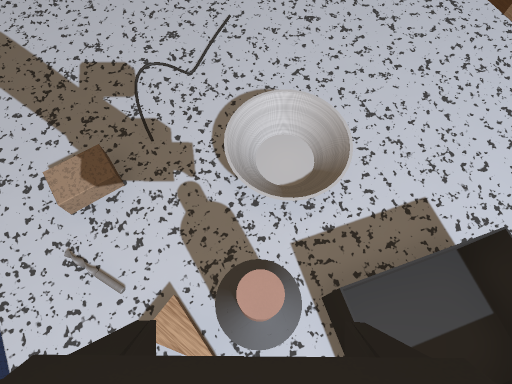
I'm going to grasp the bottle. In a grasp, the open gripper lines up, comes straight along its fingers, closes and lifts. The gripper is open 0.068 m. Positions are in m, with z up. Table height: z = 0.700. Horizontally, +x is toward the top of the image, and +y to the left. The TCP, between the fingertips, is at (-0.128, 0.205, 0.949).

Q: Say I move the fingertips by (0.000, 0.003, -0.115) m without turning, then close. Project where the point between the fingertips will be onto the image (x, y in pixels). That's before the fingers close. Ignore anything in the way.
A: (246, 338)

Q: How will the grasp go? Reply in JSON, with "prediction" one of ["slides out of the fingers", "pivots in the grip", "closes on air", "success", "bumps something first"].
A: {"prediction": "slides out of the fingers"}

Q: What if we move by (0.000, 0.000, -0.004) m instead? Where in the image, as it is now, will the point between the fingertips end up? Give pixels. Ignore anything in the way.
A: (250, 341)

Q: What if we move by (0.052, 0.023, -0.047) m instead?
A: (209, 237)

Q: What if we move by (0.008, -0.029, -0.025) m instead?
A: (316, 321)

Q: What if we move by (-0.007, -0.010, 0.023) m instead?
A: (285, 370)
